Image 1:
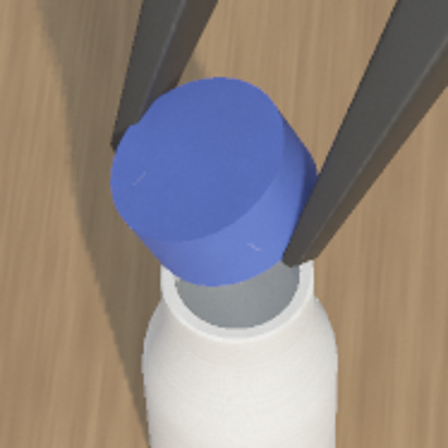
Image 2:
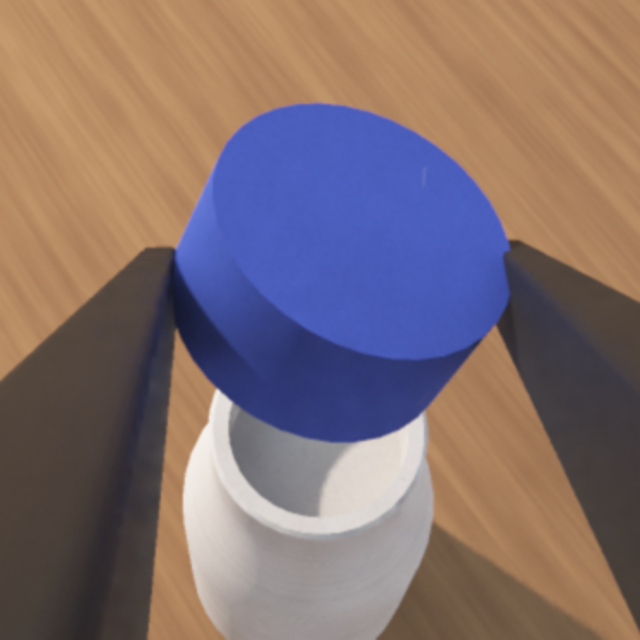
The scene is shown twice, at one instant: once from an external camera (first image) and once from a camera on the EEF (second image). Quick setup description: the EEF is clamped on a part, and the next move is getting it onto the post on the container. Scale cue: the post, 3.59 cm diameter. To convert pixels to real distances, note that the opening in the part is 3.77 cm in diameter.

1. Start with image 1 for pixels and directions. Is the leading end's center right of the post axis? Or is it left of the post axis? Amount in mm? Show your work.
Leading end at [233, 204], post at [237, 273]
Gap along the axis ≈ 38.8 mm
Pushed straight on, it lands at [236, 290]
Its miss has a component of 0.9 px left
Scale that way ≈ 4.31 px/mm
Offset = 0.9 / 4.31 = 0.2 mm
Answer: 0.2 mm left
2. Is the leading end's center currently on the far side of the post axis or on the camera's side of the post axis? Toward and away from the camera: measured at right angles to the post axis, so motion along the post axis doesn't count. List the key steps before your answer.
Image 1: leading end at [233, 204], post at [237, 273]
Image 2: leading end at [310, 311], post at [318, 427]
Let g be the gap along the axis, d the offset away from image 1's camera, and s the offset to the right in image 1
s ≈ -0.2 mm
In image 1 it looks 15.0 mm out along the axis: 0.49 g + 0.87 d = 15.0
In image 2 it looks 15.3 mm out along the axis: 0.32 g - 0.62 d - 0.72 s = 15.3
Solving: g = 38.6 mm, d = -4.5 mm
Answer: camera's side
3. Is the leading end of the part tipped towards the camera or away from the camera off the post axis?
towards
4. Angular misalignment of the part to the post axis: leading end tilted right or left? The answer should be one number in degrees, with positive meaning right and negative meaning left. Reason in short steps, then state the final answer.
Leading end at [233, 204]
20 mm back along its center line: [196, 158]
If it were straight, that would be at [232, 157]
The difference has a component of 35.4 px left
At about 4.67 px/mm, that's 35.4 / 4.67 = 7.6 mm
Its upper end leans asin(7.6 / 20) = 22° that way, so its leading end points right
Answer: 22
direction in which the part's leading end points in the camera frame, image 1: [0.38, 0.51, 0.77]
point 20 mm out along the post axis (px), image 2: [324, 384]
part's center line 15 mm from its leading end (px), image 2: [351, 246]
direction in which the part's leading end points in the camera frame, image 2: [-0.32, 0.64, 0.70]
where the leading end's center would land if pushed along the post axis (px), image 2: [300, 405]
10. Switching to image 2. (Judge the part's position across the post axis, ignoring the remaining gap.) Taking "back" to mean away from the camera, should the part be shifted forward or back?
forward
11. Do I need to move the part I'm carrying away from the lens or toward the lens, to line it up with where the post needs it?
I need to move it toward the lens.
